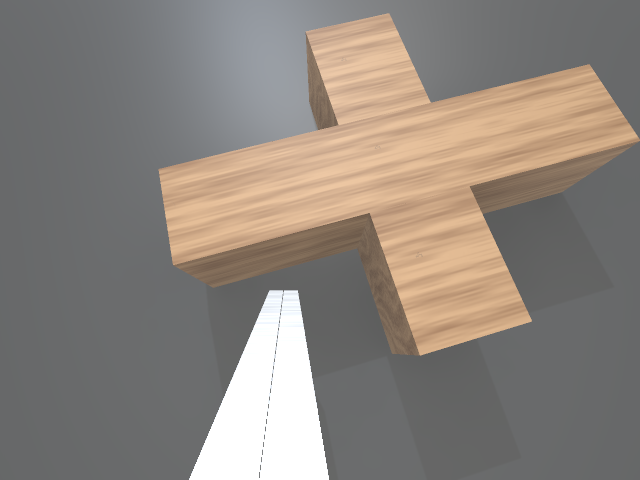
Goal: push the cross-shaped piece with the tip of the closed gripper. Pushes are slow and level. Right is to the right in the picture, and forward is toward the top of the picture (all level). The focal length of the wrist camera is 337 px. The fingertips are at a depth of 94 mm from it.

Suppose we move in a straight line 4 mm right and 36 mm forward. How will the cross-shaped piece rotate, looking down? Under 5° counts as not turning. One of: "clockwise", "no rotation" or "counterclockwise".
clockwise
